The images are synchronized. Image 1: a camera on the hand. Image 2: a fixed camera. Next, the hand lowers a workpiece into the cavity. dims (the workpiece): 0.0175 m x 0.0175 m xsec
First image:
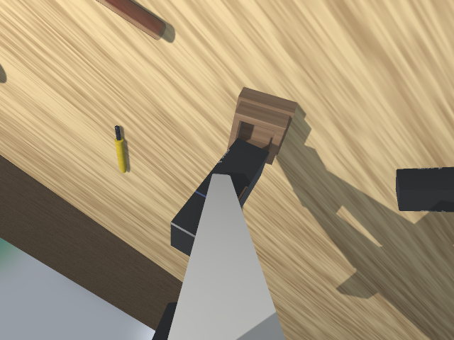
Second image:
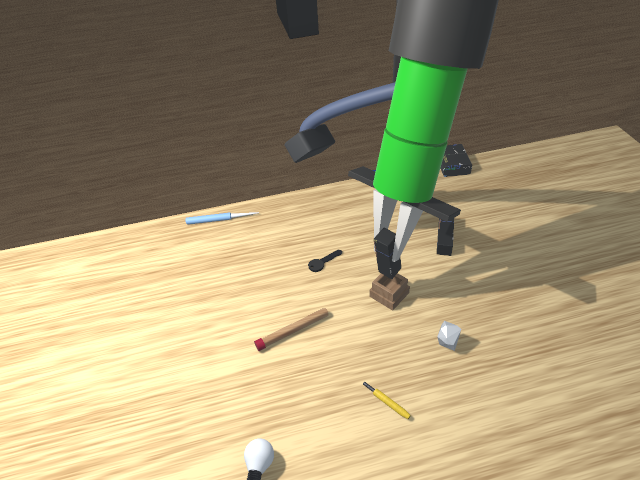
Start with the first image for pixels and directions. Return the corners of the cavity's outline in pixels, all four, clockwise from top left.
(241, 122), (275, 132), (266, 157), (235, 147)
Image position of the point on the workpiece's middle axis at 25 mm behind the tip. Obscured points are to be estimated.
(228, 188)
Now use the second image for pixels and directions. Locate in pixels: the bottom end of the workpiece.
(390, 270)
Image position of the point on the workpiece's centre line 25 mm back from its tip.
(388, 256)
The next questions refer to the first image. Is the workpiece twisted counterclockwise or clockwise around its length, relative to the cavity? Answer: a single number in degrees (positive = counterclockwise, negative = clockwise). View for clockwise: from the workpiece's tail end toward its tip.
0
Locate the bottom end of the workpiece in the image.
(249, 156)
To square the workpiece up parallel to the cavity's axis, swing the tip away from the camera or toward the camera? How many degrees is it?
0°
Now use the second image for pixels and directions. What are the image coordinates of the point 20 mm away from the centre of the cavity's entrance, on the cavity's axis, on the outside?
(390, 268)
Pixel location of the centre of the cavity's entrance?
(390, 280)
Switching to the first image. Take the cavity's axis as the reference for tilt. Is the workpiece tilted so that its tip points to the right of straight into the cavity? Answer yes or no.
yes
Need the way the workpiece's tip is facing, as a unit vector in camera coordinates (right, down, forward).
[0.47, -0.60, 0.65]
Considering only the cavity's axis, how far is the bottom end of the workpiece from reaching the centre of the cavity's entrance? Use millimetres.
15 mm
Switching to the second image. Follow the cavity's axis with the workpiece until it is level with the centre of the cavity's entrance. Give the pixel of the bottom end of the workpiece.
(389, 279)
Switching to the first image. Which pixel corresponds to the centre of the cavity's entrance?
(254, 140)
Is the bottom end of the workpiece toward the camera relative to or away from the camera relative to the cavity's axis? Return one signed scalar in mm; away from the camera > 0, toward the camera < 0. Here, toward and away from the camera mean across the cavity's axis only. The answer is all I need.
-1
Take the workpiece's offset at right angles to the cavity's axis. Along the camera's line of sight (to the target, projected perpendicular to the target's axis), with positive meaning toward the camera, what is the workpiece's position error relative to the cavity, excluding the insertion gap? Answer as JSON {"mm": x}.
{"mm": 1}
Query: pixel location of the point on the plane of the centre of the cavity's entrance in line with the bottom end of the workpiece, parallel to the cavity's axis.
(256, 139)
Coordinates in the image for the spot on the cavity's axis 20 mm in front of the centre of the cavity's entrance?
(244, 164)
